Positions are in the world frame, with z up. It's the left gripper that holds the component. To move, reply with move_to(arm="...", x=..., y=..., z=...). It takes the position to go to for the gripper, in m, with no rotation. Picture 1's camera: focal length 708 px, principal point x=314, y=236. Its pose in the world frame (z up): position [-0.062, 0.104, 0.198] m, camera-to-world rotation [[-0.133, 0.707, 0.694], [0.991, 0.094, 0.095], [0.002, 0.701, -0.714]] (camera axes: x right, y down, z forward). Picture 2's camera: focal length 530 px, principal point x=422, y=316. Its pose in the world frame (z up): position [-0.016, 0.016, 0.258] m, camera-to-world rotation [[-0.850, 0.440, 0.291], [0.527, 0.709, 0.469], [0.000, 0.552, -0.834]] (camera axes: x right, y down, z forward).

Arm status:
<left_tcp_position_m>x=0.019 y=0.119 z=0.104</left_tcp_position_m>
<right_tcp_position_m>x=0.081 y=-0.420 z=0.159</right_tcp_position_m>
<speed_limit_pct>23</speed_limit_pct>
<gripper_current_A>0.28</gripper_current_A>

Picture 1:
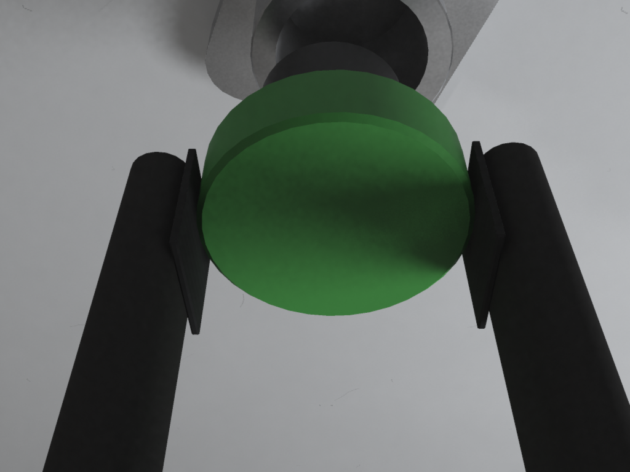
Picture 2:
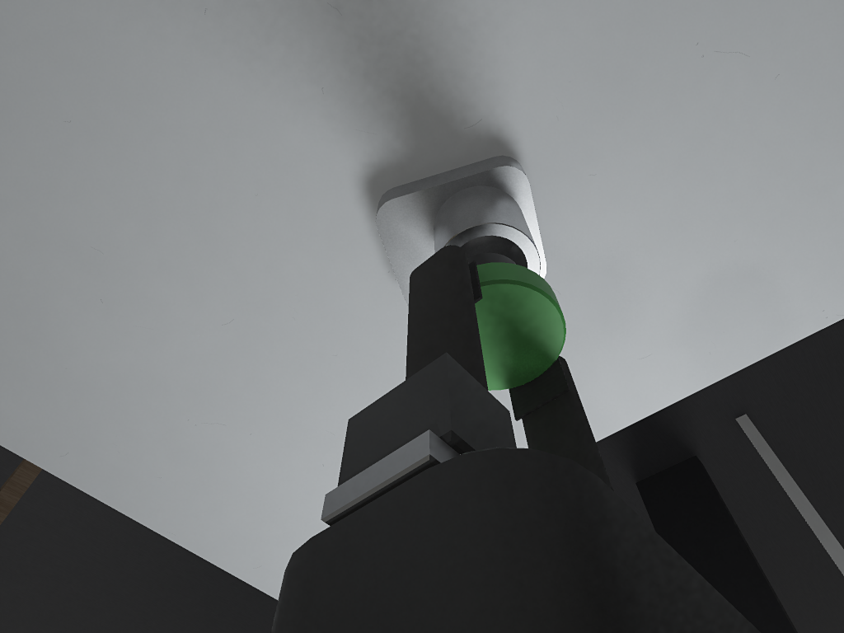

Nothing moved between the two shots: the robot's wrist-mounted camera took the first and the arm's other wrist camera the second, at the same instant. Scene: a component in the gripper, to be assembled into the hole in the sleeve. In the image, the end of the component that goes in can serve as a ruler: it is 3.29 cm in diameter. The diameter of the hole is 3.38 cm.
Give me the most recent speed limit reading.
23%
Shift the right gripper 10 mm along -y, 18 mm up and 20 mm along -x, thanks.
move_to(arm="right", x=0.061, y=-0.430, z=0.177)
